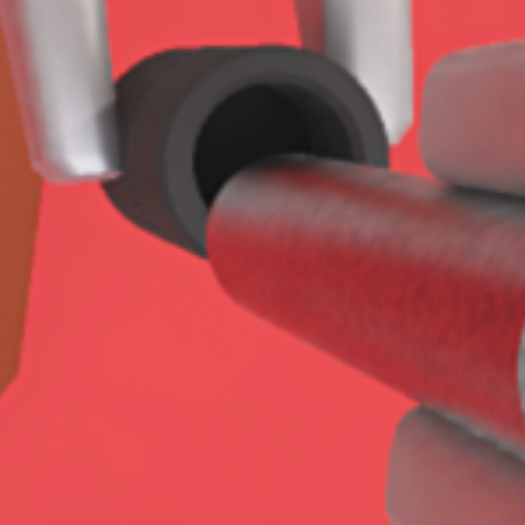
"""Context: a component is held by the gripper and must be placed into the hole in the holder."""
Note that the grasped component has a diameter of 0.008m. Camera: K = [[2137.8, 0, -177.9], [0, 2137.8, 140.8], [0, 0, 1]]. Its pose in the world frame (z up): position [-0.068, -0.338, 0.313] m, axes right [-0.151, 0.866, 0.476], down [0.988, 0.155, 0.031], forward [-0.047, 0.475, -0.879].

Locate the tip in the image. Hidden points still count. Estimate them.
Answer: (287, 237)

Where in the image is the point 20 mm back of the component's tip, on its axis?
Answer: (412, 281)

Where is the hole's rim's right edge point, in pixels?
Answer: (355, 162)

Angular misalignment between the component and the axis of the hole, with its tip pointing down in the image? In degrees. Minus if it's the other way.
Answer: 0.0

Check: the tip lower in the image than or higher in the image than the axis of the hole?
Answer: lower

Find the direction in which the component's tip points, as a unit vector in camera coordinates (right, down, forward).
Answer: [-0.02, -0.04, 1.00]

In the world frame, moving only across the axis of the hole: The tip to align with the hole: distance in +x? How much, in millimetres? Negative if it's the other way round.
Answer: -3.3

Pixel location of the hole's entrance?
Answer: (275, 162)

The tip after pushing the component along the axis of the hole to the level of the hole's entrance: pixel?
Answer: (245, 222)

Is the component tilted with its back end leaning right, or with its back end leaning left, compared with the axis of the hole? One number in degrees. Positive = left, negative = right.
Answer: 0.1

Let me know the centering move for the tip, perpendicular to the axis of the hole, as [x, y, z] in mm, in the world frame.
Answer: [-3.3, 0.8, 0.7]

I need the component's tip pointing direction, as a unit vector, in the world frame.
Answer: [-0.08, 0.45, -0.89]
